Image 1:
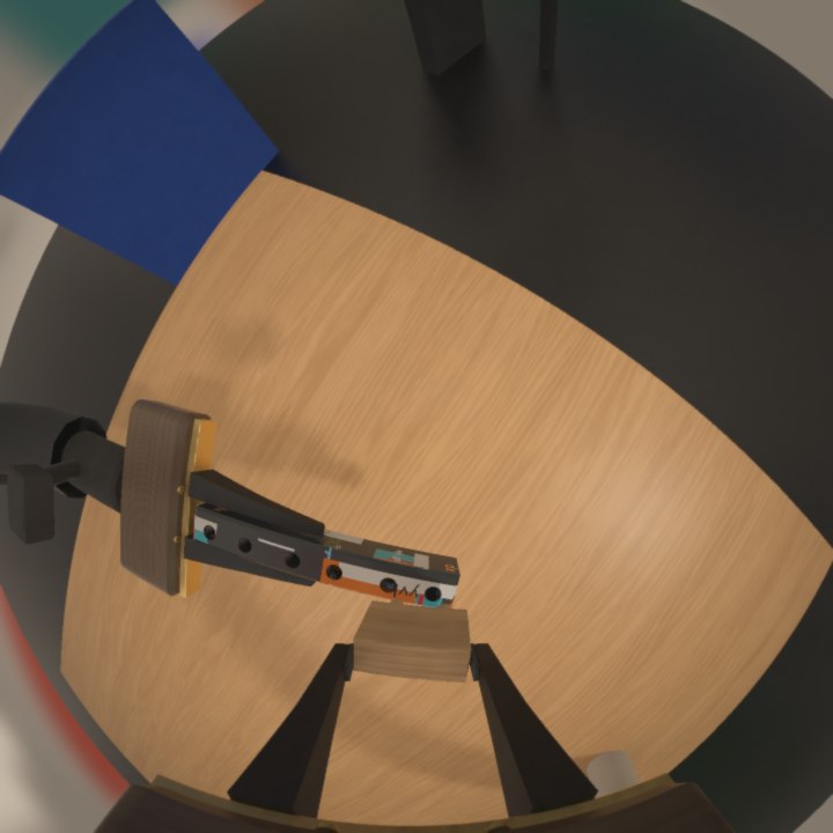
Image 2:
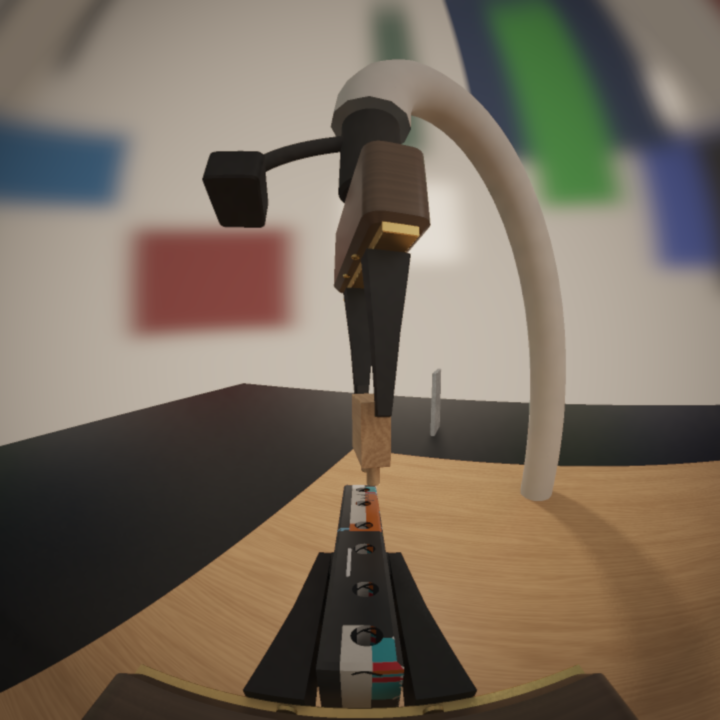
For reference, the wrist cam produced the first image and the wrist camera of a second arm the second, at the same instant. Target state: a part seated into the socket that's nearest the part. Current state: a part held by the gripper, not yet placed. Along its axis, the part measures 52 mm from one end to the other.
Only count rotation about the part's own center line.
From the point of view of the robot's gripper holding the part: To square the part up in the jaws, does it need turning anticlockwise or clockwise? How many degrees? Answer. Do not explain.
anticlockwise, 4.2°
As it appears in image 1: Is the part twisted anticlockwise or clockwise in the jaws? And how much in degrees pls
clockwise, 4.2°
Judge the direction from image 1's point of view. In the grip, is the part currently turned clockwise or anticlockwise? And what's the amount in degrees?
clockwise, 4.2°
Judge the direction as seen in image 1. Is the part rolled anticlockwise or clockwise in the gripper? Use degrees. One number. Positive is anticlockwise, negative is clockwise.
-4.2
